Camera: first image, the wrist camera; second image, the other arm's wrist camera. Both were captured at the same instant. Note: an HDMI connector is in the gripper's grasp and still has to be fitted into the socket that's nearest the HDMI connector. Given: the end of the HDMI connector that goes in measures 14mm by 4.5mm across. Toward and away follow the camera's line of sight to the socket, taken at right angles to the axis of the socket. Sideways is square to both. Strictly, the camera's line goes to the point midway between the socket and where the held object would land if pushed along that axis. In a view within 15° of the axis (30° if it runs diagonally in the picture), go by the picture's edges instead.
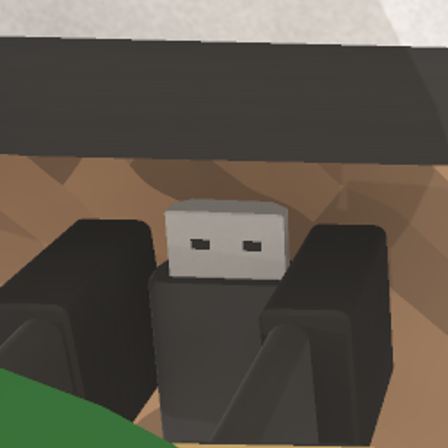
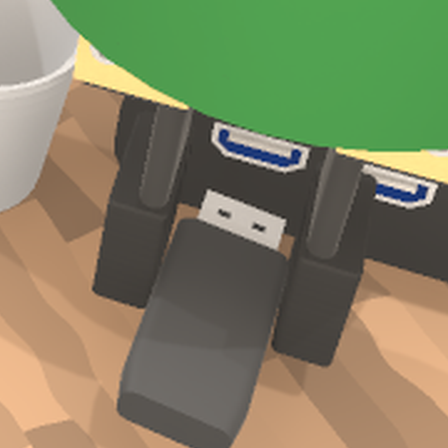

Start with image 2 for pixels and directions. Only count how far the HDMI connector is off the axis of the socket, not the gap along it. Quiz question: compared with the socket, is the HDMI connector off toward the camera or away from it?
Away from it
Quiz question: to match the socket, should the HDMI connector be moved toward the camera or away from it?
Toward it
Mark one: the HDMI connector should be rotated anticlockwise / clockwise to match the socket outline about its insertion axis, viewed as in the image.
anticlockwise
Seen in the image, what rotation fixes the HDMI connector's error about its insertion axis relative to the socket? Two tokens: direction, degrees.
anticlockwise 4.5
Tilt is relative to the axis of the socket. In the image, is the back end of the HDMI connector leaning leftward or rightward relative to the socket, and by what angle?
Leftward, 3.0°
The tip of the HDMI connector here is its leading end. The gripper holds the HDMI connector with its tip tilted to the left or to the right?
The tip is tilted to the right.
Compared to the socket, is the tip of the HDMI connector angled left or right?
Right.
